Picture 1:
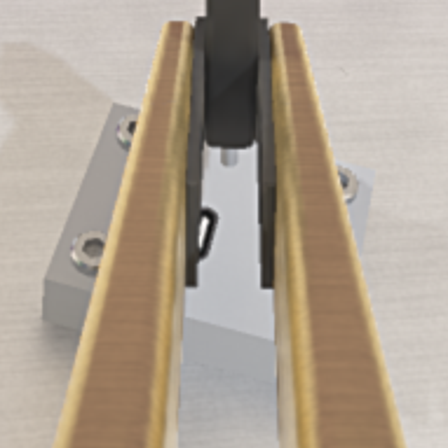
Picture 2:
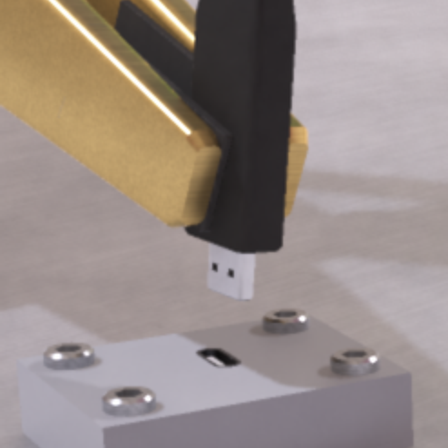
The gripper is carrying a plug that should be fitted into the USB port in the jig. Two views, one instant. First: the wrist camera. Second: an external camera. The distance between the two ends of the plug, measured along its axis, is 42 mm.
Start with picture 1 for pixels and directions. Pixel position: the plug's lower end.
[229, 146]

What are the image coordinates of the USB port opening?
[201, 233]

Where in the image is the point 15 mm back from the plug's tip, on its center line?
[230, 73]

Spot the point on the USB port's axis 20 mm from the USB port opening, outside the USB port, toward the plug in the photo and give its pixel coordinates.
[217, 145]

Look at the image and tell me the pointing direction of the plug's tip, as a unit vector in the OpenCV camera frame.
[-0.01, 0.78, 0.63]

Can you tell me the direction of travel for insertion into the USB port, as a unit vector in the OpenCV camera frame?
[-0.12, 0.75, 0.65]

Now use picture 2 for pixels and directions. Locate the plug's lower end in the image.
[229, 294]

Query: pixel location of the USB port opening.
[218, 357]

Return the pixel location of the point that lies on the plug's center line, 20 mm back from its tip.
[238, 143]

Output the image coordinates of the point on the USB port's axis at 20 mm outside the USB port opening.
[209, 214]

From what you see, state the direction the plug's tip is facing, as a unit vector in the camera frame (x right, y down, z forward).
[-0.11, 0.96, 0.25]

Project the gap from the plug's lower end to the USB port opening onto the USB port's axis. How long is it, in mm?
11.0 mm

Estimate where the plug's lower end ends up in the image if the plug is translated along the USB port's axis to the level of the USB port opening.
[234, 374]

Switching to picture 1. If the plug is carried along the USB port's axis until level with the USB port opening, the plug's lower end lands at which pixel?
[220, 192]

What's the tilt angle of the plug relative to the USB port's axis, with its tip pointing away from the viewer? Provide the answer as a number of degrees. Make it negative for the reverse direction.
-1

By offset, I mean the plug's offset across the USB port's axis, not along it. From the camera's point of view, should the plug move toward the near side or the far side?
Toward the near side.

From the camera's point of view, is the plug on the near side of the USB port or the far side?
The far side.

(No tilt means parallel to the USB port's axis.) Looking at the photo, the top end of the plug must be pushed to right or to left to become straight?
right

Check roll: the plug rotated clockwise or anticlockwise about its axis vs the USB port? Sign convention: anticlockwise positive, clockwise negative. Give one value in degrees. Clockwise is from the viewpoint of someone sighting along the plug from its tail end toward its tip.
12

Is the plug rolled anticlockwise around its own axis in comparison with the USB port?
yes

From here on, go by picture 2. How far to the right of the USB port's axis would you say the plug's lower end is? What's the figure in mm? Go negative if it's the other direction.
1.9

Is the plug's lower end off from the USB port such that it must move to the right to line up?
no
